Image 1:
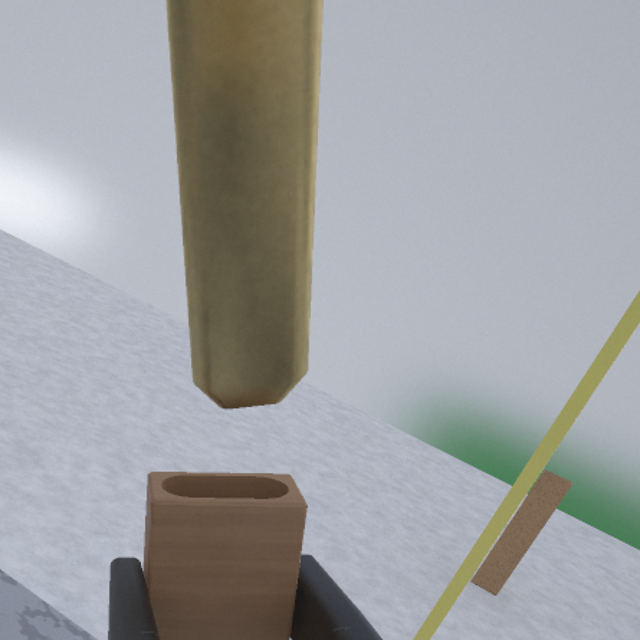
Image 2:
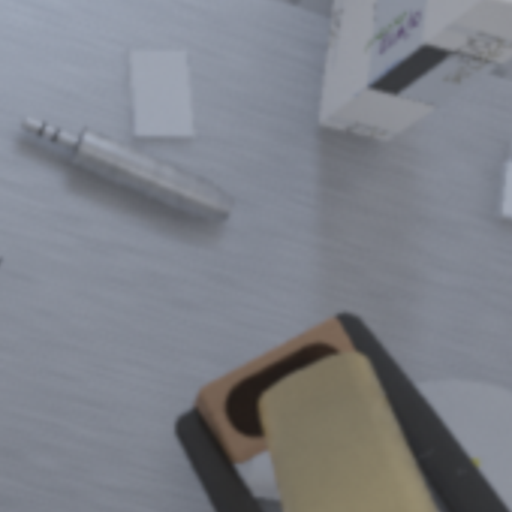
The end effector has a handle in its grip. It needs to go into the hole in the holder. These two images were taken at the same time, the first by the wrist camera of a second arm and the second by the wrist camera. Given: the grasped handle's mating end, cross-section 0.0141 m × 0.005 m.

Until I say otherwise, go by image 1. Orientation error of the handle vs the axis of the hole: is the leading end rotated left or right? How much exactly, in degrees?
Right, 5 degrees
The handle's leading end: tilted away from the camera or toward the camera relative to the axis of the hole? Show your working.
If it were straight, the handle would be seen about 74° from end-on
It's seen about 53° from end-on
Its back end leans 74 - 53 = 21° toward the camera, so its leading end points away from the camera
Answer: Away
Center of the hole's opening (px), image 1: (224, 486)
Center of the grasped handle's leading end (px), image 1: (250, 399)
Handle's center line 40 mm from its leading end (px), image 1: (245, 63)
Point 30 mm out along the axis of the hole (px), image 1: (244, 253)
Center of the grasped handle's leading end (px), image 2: (311, 378)
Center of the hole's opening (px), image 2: (287, 390)
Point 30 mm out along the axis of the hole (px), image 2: (306, 379)
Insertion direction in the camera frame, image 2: [0.03, 0.09, 1.00]
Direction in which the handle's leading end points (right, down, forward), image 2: [0.00, -0.28, 0.96]
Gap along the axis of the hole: 12.1 mm
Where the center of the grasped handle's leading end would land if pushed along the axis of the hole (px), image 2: (303, 382)
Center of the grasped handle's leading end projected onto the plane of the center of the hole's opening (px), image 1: (241, 487)
